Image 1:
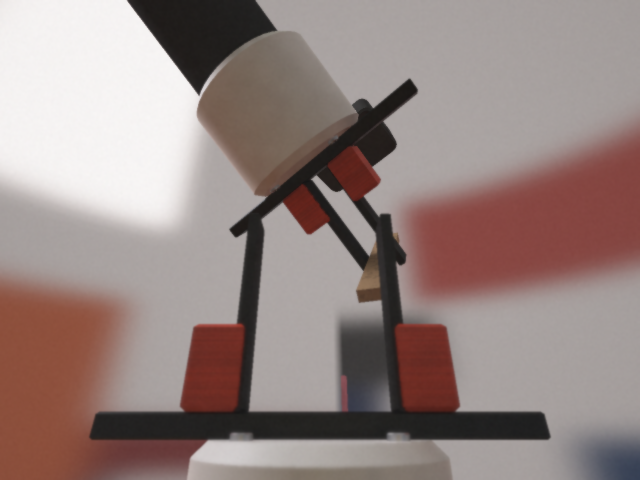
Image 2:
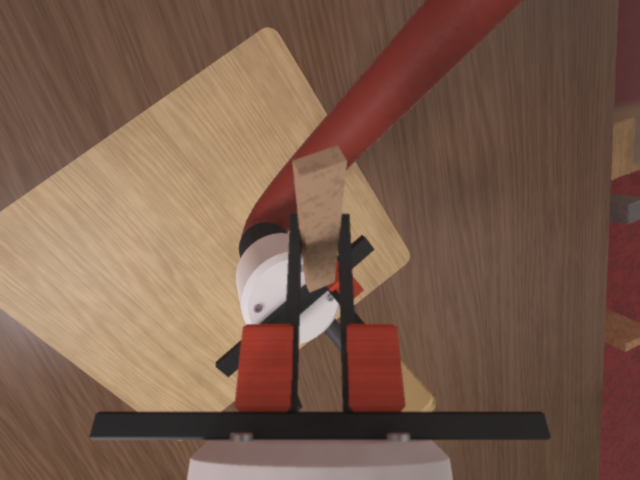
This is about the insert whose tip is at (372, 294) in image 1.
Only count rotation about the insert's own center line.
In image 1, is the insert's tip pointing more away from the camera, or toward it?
Toward
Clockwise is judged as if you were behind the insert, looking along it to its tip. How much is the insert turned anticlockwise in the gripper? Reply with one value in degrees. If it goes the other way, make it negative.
24
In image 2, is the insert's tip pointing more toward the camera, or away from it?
Away
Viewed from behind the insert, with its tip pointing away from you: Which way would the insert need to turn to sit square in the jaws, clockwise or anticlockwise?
Clockwise
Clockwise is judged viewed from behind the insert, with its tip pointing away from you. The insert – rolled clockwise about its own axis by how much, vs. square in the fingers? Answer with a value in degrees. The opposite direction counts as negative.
-24
